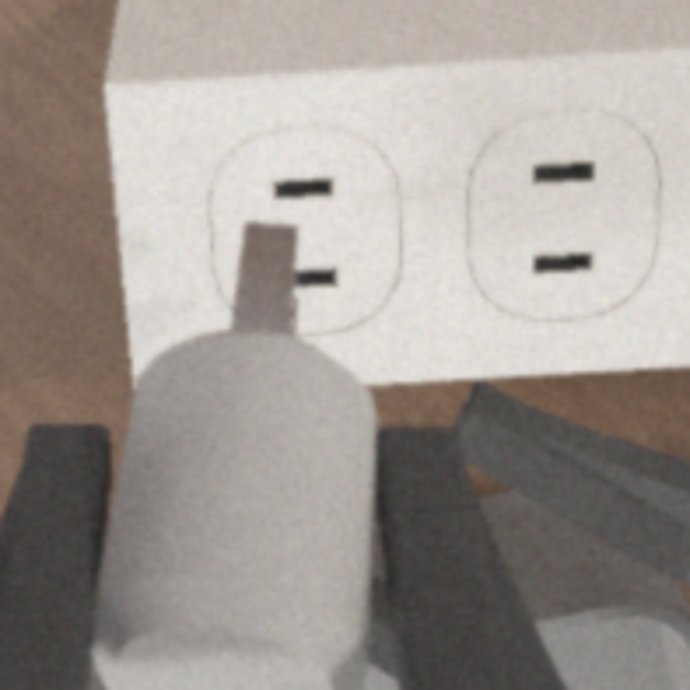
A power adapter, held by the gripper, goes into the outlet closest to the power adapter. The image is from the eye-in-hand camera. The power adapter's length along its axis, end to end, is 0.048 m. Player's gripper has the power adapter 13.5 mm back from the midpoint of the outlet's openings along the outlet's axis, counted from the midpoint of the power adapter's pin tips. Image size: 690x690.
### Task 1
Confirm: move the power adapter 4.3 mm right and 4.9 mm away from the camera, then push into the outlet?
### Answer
Not yet. Swing the power adapter's rear end 9 deg right and 19 deg towards the camera, pivoting on its tip. Turn it 3 deg counterclockwise, as seen from its rear end. Then make that move, and slide it straight in.

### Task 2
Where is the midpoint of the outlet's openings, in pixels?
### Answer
(305, 233)

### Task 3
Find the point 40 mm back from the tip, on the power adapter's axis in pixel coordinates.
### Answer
(234, 607)

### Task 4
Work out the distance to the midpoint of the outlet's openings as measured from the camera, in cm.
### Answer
17.7 cm

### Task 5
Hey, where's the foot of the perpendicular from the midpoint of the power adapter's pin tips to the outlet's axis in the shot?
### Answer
(313, 294)

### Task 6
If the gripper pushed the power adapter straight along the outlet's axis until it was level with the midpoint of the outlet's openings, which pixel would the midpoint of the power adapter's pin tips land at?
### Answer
(267, 202)

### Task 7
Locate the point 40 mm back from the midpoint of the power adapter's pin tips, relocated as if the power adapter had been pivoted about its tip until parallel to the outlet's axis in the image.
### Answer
(293, 508)
